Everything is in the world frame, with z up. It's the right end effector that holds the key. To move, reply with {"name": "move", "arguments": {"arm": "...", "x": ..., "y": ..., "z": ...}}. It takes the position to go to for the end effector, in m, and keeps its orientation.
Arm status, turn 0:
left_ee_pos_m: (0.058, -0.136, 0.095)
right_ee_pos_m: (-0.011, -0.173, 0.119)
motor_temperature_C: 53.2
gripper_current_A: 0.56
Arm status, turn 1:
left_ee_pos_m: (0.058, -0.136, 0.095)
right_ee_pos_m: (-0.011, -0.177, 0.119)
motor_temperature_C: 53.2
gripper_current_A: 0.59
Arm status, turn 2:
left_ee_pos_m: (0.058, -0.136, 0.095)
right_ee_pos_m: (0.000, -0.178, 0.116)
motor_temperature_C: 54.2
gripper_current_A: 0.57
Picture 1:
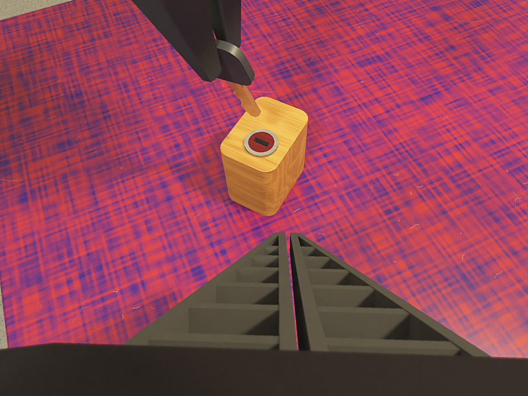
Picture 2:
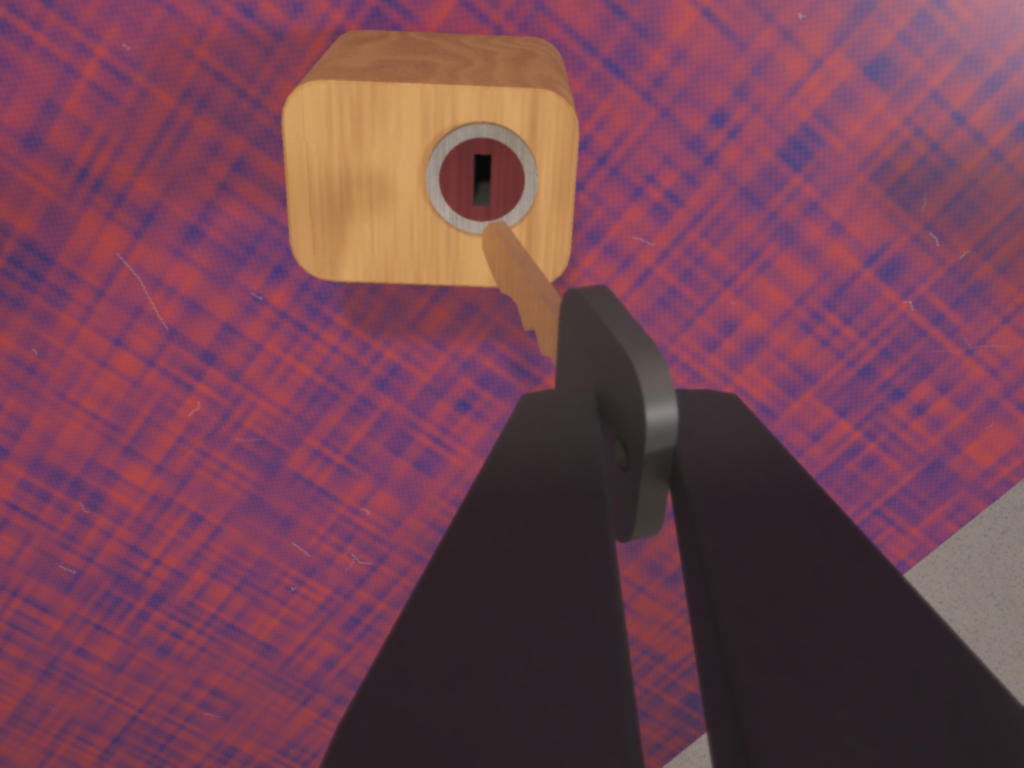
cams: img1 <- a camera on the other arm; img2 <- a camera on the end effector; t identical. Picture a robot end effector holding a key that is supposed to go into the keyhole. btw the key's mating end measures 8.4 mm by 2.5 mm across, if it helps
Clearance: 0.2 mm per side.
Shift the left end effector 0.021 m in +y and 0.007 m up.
{"name": "move", "arguments": {"arm": "left", "x": 0.058, "y": -0.115, "z": 0.102}}
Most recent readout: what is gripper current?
0.57 A
